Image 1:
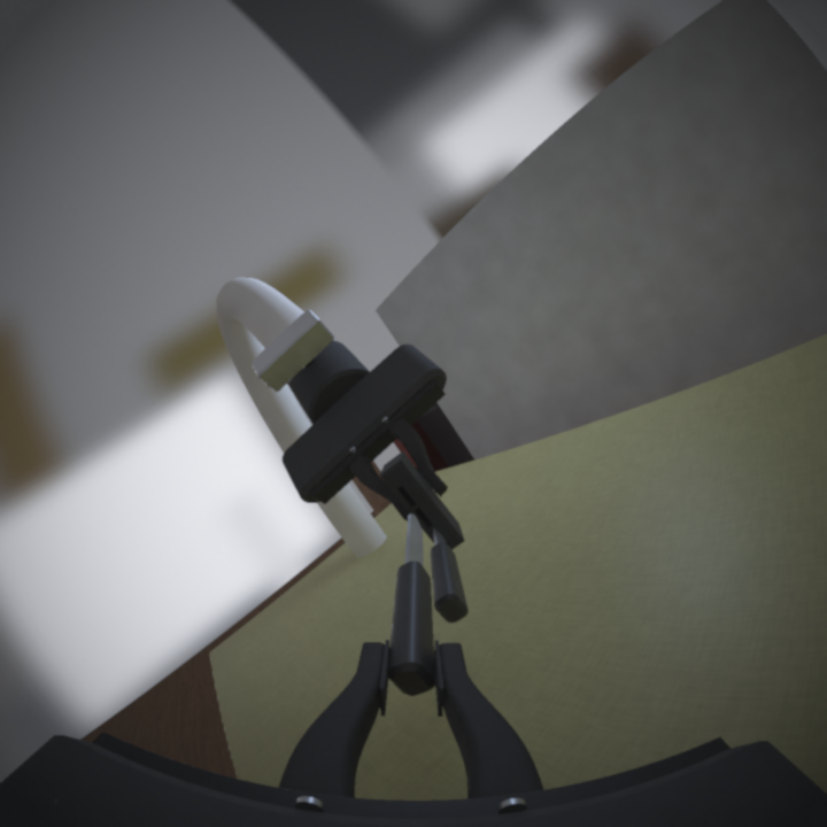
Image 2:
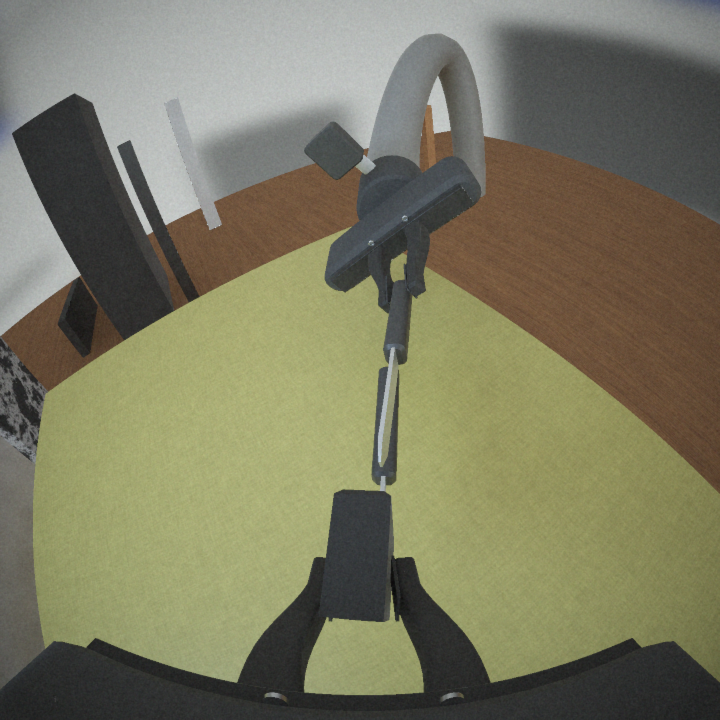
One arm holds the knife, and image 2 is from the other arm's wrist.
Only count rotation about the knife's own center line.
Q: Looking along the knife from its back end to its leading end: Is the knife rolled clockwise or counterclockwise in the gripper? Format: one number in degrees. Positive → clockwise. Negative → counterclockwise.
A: -30.3
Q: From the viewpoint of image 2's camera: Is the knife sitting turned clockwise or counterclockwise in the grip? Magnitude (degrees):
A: clockwise, 30.3°
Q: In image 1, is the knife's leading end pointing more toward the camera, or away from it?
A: away
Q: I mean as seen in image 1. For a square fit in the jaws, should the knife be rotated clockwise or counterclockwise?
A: clockwise
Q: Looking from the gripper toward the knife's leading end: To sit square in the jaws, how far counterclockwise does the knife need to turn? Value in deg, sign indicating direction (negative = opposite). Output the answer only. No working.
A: -30.3
